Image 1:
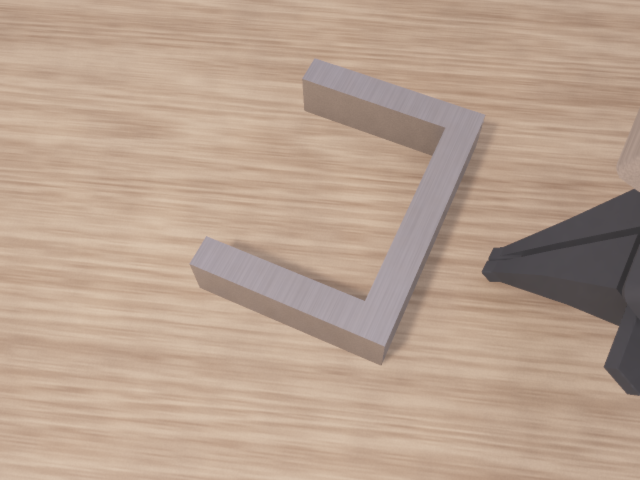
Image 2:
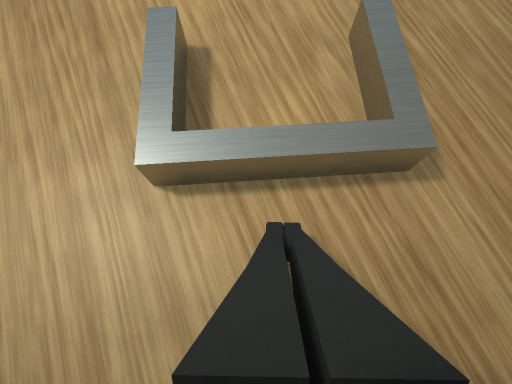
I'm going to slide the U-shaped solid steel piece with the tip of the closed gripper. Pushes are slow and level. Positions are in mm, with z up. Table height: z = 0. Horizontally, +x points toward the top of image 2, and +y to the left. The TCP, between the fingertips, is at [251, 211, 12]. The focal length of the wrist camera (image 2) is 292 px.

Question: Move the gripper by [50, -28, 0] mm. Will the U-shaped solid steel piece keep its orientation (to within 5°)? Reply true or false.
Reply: false

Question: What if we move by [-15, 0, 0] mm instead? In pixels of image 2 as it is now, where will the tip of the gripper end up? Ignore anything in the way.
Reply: [283, 259]

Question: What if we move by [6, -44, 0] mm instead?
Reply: [369, 218]

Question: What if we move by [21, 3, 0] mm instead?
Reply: [275, 190]
